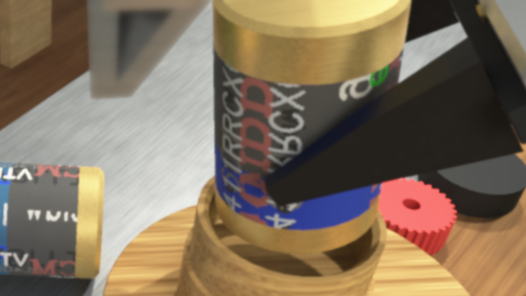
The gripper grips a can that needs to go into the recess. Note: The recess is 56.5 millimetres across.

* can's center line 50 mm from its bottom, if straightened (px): (331, 75)
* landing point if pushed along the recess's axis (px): (292, 214)
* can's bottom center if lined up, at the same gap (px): (293, 206)

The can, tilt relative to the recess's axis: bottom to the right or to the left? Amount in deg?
right, 9°

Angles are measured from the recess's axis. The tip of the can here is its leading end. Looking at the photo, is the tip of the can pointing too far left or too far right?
It's pointing too far right.
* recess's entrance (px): (291, 215)
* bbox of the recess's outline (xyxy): [209, 166, 374, 272]
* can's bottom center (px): (294, 204)

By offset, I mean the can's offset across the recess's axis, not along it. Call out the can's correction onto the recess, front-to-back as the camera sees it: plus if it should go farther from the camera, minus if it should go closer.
-1 mm

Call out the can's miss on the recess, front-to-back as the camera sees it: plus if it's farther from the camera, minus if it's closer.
+1 mm
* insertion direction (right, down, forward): [-0.05, 0.73, 0.68]
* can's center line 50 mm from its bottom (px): (303, 75)
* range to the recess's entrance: 28.8 cm
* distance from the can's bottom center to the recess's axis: 1 mm
